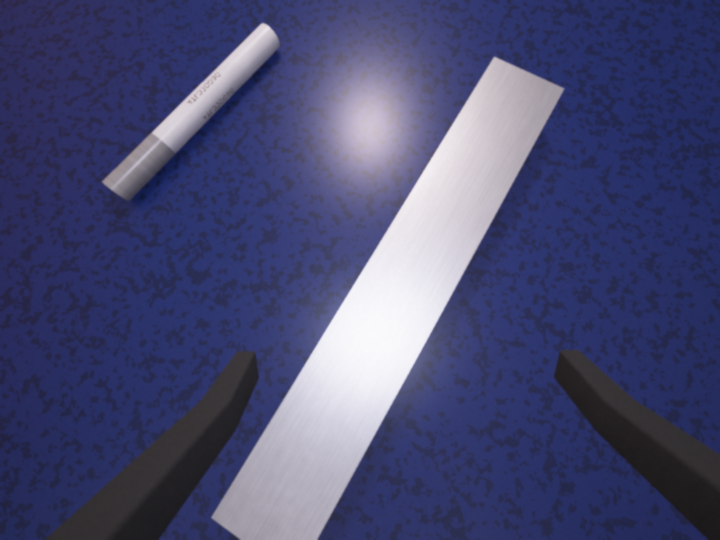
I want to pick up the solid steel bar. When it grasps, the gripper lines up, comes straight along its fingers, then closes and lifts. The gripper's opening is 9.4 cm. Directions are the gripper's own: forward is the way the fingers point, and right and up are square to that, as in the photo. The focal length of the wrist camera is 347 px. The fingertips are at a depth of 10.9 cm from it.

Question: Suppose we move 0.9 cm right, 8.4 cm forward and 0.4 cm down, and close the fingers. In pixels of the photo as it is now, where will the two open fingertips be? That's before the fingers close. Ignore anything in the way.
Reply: [319, 275] and [493, 273]

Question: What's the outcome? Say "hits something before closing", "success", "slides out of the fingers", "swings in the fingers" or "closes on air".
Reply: slides out of the fingers

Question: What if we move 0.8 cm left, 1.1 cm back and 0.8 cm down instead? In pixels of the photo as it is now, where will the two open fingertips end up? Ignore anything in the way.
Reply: [222, 410] and [541, 410]

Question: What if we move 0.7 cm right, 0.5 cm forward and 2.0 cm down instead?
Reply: [289, 403] and [558, 403]

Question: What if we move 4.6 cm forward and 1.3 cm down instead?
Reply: [290, 325] and [498, 324]

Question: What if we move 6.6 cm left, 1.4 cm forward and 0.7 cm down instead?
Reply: [92, 357] and [347, 356]

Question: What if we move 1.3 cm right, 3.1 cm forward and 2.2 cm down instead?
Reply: [315, 363] and [539, 362]

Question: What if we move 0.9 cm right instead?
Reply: [287, 365] and [586, 364]

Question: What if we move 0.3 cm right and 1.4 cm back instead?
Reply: [254, 395] and [593, 395]
